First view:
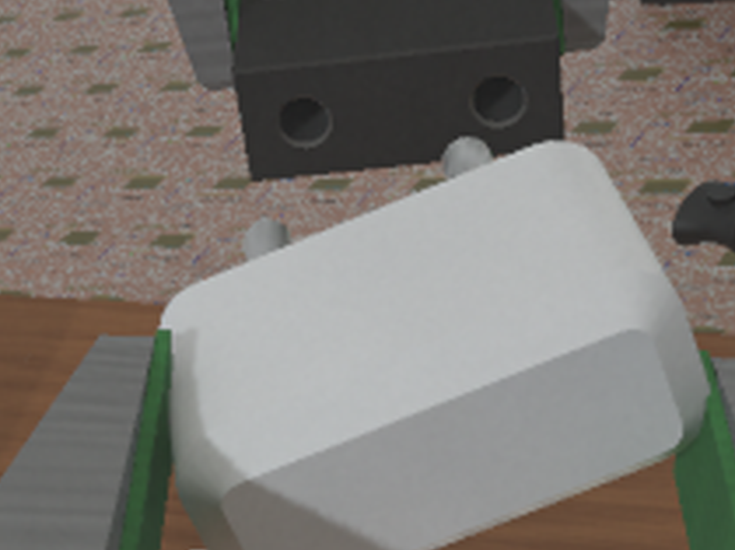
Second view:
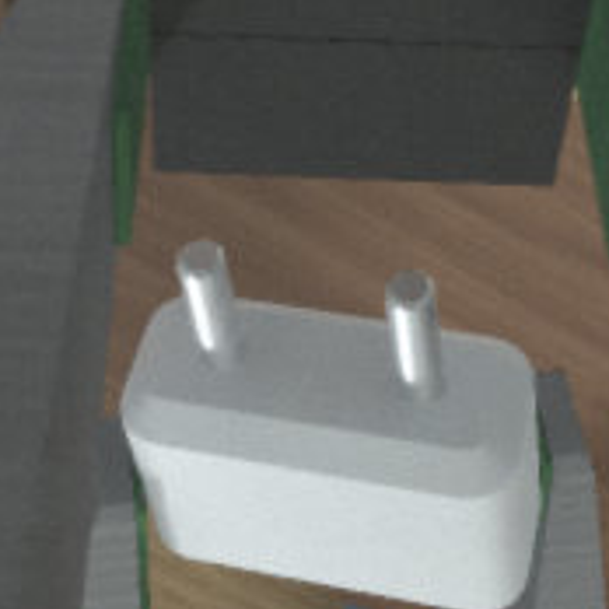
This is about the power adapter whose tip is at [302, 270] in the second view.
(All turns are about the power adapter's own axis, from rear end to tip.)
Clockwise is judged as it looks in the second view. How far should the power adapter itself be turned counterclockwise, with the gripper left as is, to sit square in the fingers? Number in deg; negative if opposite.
23
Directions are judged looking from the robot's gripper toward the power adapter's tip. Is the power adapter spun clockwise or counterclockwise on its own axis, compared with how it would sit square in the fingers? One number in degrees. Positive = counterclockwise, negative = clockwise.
23
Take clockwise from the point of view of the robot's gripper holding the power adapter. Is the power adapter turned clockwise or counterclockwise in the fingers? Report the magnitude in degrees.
Counterclockwise, 23°
